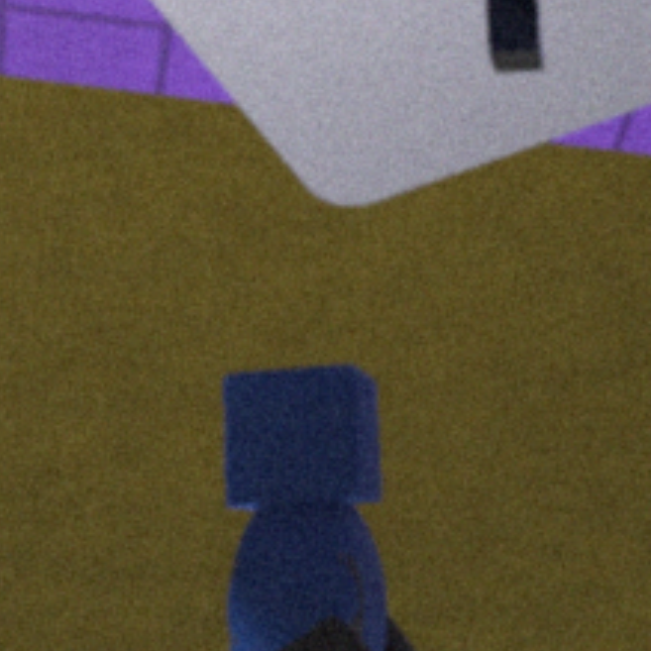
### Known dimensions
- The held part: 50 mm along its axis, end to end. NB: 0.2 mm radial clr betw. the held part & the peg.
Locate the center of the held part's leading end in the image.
[302, 376]
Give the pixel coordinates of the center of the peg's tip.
[517, 61]
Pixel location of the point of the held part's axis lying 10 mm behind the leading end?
[306, 495]
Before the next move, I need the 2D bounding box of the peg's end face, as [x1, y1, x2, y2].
[488, 49, 544, 73]
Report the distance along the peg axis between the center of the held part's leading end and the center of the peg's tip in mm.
26.9 mm
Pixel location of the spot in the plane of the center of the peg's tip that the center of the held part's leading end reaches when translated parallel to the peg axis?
[296, 78]
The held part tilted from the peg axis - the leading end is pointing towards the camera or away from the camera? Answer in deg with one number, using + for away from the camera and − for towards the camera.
1
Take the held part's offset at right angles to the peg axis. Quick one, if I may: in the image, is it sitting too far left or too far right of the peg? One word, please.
left
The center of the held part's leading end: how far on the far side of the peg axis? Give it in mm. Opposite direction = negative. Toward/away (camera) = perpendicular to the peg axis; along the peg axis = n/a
2.5
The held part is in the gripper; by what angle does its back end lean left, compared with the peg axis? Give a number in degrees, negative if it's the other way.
-1
